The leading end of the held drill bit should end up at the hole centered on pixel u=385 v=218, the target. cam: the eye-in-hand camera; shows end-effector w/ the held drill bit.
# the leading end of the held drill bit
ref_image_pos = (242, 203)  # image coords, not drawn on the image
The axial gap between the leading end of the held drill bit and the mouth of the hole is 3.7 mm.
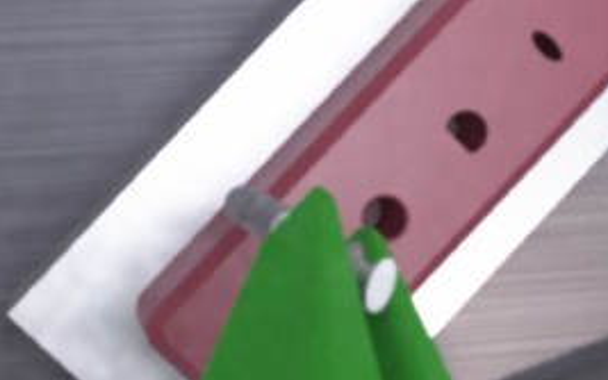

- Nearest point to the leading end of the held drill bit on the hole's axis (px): (391, 220)
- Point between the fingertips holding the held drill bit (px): (323, 237)

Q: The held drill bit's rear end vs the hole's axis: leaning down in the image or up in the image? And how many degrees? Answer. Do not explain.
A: Down, 2°

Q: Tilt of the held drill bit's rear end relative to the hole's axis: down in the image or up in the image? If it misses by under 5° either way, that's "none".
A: none

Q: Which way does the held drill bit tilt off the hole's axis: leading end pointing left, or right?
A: Left

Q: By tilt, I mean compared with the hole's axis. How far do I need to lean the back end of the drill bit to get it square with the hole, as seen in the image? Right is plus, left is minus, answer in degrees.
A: -3°

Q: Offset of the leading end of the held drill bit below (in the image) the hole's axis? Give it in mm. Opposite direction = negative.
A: -2.3
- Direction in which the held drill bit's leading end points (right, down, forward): [-0.22, -0.12, 0.97]
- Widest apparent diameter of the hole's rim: 44 px
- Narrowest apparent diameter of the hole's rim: 42 px
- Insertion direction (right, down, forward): [-0.16, -0.08, 0.98]
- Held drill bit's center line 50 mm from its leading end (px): (331, 256)
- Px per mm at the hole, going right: 7.7

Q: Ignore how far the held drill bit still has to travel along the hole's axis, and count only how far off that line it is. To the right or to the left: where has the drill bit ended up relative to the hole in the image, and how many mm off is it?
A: To the left, 18.8 mm

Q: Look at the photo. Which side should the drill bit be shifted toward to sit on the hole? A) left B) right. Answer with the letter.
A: B
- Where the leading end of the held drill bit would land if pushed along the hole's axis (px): (239, 202)
